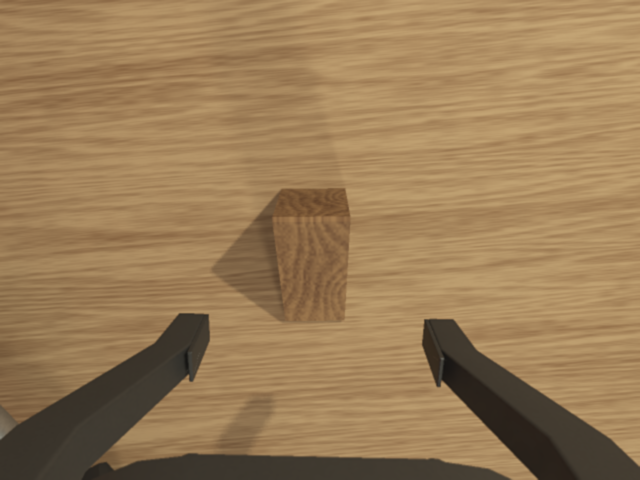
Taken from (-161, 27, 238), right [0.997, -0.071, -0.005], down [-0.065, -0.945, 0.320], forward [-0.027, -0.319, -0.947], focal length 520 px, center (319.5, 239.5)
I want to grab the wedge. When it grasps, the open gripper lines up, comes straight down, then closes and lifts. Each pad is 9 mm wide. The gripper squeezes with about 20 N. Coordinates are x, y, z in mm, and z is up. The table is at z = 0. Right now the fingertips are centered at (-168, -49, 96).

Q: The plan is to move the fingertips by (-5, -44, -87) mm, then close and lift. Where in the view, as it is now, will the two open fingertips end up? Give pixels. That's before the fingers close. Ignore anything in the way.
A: (248, 322) and (380, 325)

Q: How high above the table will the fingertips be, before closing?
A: 9 mm

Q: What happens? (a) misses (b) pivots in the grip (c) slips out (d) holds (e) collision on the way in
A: a
